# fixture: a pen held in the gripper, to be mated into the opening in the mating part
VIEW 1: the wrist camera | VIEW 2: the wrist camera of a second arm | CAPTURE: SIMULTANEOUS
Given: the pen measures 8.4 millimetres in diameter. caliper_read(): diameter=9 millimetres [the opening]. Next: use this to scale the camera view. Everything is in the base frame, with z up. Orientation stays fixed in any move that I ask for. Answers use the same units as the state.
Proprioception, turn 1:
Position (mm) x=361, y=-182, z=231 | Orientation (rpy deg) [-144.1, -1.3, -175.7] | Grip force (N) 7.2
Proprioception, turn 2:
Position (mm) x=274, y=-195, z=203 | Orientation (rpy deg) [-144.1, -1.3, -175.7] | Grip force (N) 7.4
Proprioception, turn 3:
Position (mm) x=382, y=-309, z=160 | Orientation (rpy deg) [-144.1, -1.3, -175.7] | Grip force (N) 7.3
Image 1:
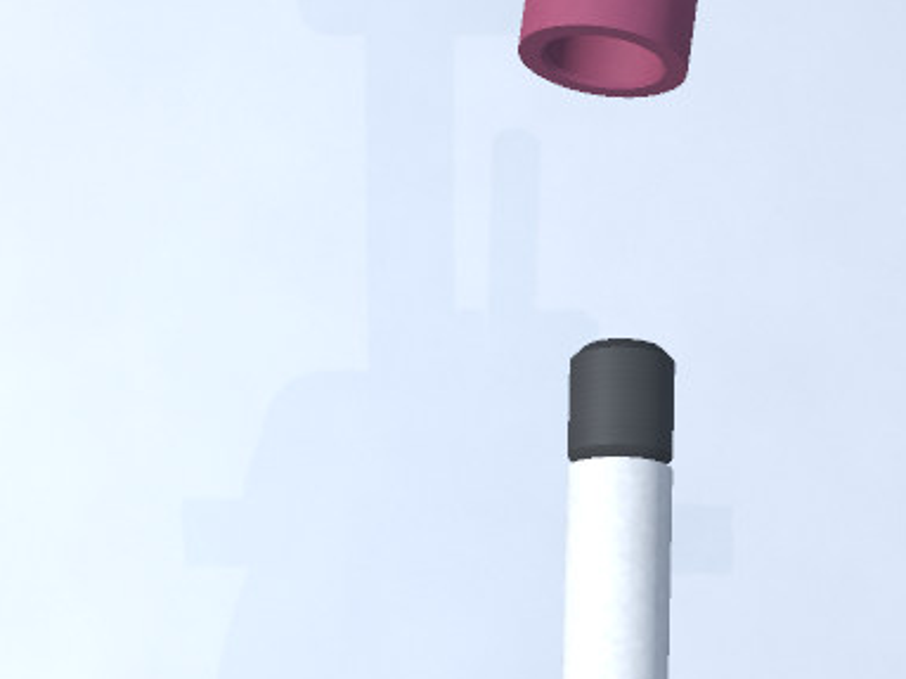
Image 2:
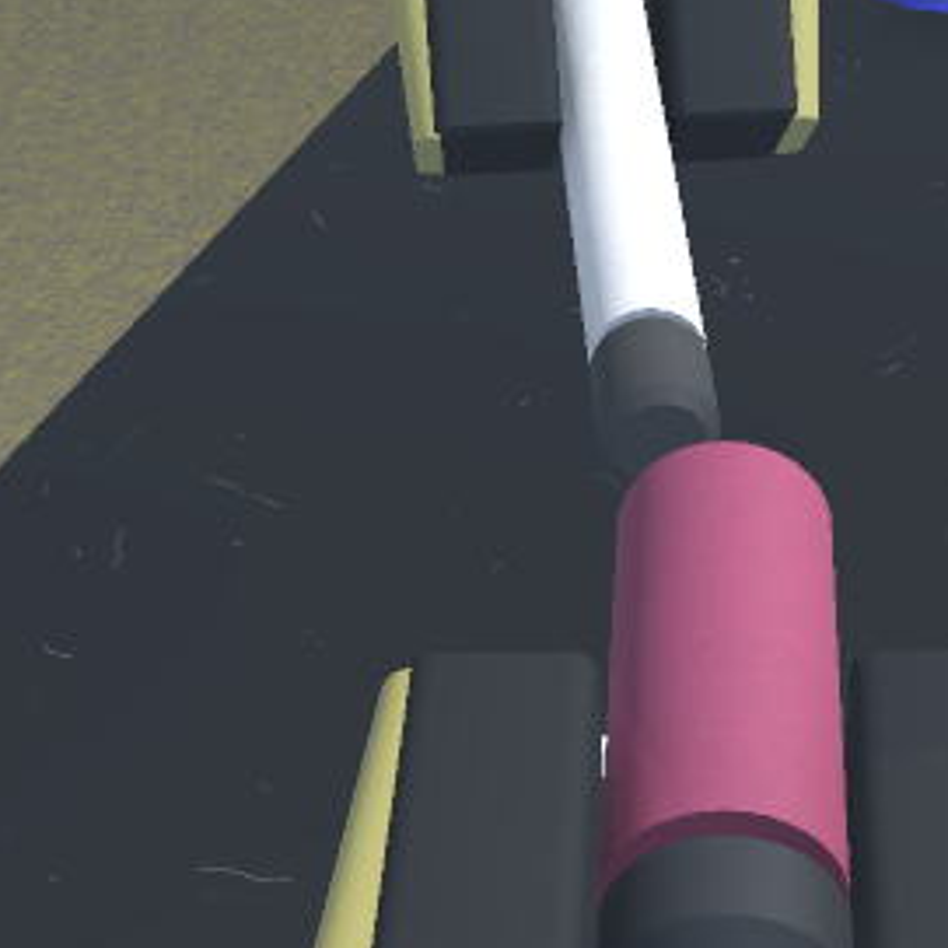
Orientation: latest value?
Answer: [-144.1, -1.3, -175.7]

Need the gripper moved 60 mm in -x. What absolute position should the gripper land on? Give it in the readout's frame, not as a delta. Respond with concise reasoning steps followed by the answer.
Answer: Now at x=382, y=-309, z=160
Move by x=-60, y=0, z=0
x: 382 - 60 = 322
y: -309 + 0 = -309
z: 160 + 0 = 160
Answer: x=322, y=-309, z=160

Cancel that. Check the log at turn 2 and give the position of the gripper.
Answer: x=274, y=-195, z=203
